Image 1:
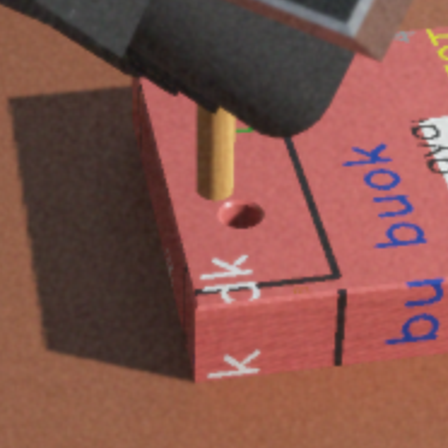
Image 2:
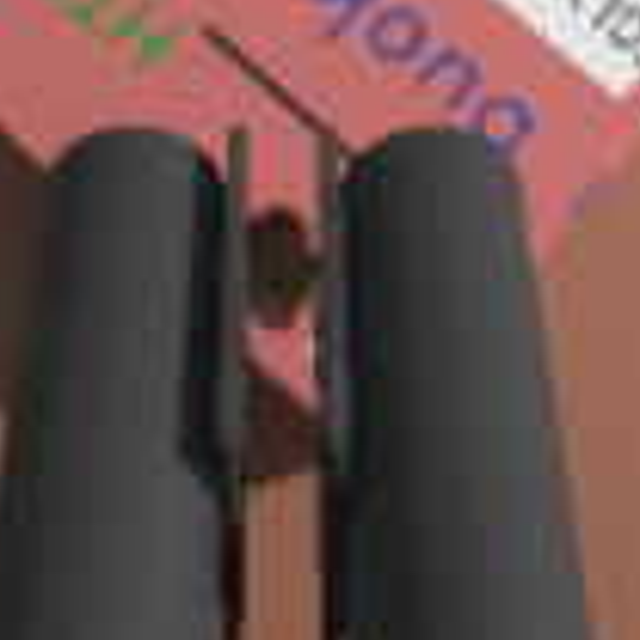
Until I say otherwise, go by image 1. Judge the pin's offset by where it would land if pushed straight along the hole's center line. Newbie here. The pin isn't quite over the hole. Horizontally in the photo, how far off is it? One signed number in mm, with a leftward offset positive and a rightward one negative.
+3.4 mm

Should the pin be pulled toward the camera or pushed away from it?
pushed
